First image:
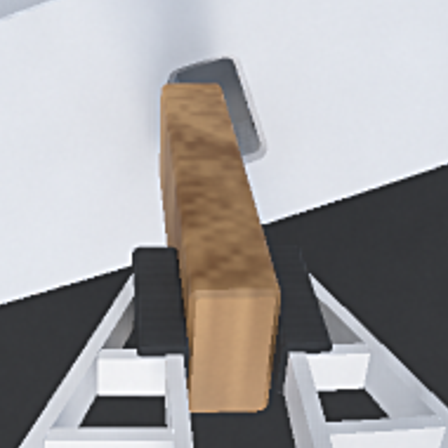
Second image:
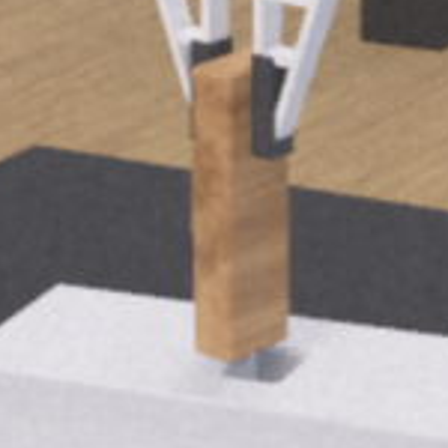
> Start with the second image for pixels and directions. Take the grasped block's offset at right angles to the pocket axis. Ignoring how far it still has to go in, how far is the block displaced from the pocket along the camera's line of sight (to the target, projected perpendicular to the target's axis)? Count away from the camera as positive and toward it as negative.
+2.2 mm
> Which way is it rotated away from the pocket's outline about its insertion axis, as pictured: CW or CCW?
CW
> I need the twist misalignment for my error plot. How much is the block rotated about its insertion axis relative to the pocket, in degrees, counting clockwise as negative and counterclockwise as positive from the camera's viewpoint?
-20°
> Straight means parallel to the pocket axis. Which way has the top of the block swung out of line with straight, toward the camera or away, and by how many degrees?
Toward the camera, 2°
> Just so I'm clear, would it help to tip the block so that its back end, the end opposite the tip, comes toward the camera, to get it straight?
No
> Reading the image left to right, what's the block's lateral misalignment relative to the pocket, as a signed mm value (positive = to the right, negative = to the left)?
-5.1 mm
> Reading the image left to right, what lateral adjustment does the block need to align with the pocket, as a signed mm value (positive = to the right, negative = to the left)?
+5.1 mm
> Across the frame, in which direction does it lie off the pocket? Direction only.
left
